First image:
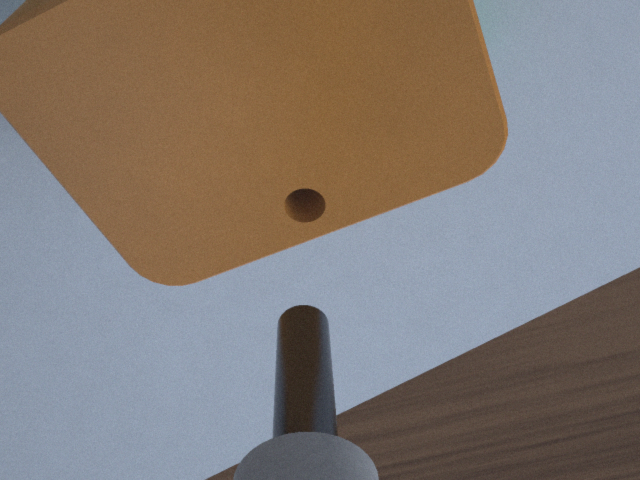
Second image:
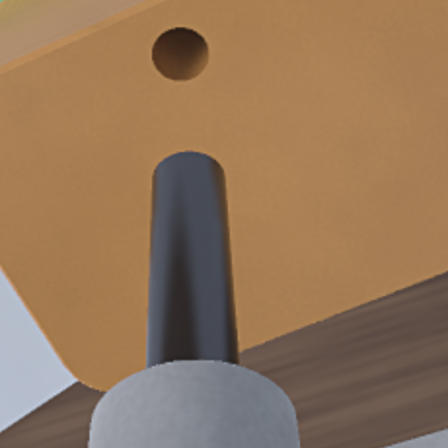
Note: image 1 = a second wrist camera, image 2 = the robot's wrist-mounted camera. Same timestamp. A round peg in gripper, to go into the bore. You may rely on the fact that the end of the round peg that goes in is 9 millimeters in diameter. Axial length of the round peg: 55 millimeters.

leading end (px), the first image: (303, 326)
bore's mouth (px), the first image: (304, 205)
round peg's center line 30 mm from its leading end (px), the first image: (305, 459)
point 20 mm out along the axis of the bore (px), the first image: (306, 263)
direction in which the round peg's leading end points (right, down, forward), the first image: [-0.03, -0.46, 0.89]
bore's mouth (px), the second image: (180, 54)
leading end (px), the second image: (188, 180)
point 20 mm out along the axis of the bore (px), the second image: (180, 105)
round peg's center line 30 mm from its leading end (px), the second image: (193, 387)
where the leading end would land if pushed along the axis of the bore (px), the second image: (186, 63)
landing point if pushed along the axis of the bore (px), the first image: (300, 200)
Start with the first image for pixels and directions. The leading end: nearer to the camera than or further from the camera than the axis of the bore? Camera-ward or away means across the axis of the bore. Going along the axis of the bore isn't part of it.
nearer
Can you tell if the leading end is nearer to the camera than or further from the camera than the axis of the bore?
nearer
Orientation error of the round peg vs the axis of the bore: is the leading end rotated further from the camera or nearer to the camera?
further
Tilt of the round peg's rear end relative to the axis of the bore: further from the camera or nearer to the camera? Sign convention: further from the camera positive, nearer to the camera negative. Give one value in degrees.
-11
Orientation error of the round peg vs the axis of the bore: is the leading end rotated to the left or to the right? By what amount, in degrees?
0°
